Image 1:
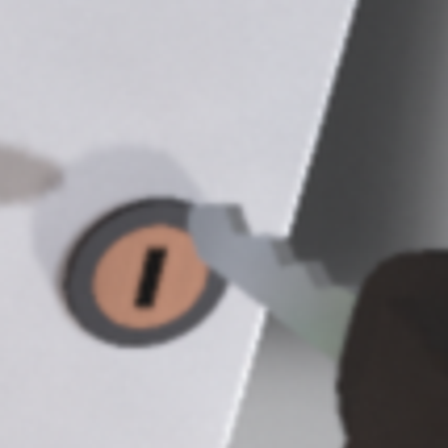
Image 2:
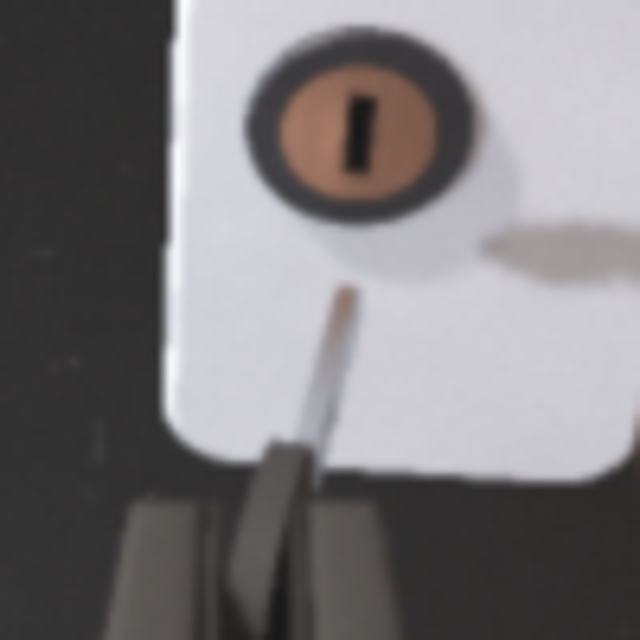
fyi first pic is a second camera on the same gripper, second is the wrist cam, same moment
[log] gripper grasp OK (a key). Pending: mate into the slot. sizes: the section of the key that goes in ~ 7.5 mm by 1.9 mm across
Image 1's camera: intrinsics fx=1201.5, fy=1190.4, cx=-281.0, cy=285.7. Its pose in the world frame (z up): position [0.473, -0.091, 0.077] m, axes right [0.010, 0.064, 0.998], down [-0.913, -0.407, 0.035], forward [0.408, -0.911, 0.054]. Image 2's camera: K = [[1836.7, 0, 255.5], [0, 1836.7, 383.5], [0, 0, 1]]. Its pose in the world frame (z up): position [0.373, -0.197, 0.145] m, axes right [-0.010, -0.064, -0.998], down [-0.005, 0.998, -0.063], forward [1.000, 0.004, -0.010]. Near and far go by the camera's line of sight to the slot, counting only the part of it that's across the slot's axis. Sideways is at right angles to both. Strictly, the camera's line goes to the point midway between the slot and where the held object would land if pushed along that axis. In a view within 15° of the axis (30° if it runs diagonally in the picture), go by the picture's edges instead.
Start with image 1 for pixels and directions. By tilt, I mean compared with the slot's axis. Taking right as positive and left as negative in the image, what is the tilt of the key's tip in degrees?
-6.4°
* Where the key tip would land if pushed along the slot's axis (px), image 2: (351, 244)
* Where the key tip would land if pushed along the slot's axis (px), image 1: (168, 187)
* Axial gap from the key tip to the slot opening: 8.3 mm
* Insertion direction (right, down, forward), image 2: [0.03, -0.64, 0.77]
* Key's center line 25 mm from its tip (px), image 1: (347, 320)
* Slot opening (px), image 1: (150, 277)
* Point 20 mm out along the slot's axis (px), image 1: (218, 360)

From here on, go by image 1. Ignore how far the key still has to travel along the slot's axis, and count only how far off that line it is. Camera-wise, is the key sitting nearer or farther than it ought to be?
nearer
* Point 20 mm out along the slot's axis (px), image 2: (361, 271)
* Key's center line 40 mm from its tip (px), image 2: (263, 630)
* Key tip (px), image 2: (352, 299)
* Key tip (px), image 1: (196, 214)
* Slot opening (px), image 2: (359, 135)

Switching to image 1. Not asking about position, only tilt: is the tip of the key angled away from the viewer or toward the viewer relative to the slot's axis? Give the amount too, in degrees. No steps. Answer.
Toward, 7.1°

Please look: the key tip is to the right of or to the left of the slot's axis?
Right

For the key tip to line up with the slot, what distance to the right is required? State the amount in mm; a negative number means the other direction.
-8.4

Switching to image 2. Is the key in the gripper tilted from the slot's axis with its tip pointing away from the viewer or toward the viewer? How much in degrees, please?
Away, 1.0°

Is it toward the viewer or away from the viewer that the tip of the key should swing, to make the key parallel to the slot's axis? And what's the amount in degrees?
Toward, 1.0°
